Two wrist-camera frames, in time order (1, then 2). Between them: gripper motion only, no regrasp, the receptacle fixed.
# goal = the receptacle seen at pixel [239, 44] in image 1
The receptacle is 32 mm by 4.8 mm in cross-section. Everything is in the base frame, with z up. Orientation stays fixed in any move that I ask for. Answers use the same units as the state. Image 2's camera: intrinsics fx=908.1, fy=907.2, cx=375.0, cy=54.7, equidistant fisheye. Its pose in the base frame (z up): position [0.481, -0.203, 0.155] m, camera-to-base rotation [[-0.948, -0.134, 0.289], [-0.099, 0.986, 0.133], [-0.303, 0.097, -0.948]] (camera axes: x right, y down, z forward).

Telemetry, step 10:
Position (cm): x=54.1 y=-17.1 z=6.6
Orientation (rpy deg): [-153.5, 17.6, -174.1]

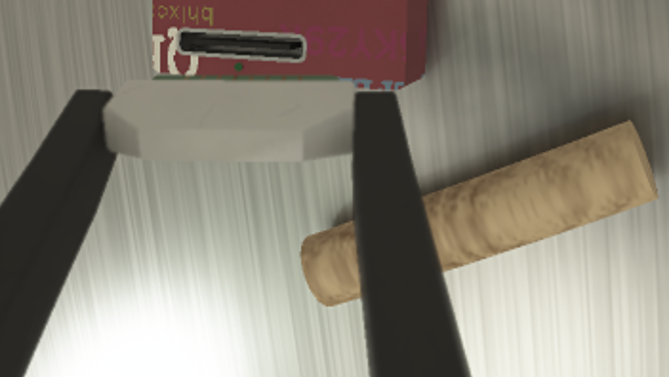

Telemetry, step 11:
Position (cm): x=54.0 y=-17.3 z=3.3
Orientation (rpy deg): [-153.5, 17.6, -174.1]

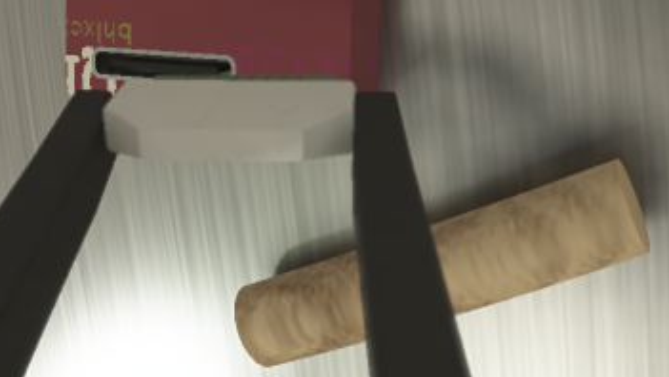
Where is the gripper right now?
x=54.0 y=-17.3 z=3.3

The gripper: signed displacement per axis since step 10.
x=-0.1 y=-0.2 z=-3.3

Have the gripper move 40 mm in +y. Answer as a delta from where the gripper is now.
x=0.0 y=4.0 z=0.0
